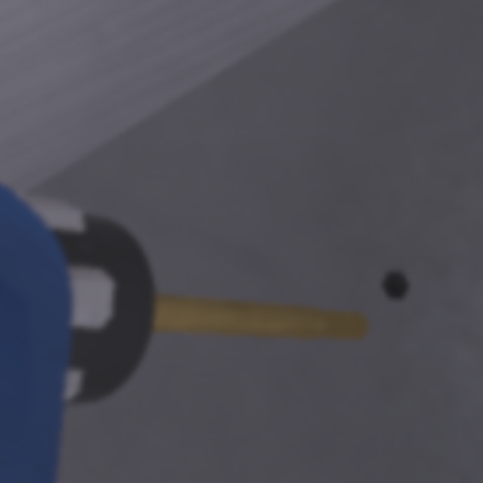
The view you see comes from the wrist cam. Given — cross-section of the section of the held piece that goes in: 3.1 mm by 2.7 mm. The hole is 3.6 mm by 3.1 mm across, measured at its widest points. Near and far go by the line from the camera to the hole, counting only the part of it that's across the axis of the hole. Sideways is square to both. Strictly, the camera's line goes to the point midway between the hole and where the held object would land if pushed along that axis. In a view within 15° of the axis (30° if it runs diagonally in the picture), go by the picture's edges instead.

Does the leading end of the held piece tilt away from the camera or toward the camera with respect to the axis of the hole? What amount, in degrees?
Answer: 1° toward

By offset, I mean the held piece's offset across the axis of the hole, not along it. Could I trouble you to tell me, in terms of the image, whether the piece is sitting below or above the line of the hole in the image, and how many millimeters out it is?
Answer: Below, 3 mm

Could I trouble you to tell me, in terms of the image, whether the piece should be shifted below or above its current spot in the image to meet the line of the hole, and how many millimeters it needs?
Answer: Above, 3 mm

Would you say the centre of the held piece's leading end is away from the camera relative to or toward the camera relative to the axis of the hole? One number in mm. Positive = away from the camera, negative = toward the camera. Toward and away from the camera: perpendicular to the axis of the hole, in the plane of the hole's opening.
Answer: -1

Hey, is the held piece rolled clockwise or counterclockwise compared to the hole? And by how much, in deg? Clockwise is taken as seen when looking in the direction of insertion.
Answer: Hard to tell from this view: probably between 11° clockwise and 22° counterclockwise. I'd look again from closer, or from another side.
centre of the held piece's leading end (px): [358, 326]
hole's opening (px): [395, 285]
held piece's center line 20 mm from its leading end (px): [262, 319]
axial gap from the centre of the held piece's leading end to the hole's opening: 14 mm
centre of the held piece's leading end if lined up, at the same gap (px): [345, 299]
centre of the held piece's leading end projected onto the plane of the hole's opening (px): [407, 309]
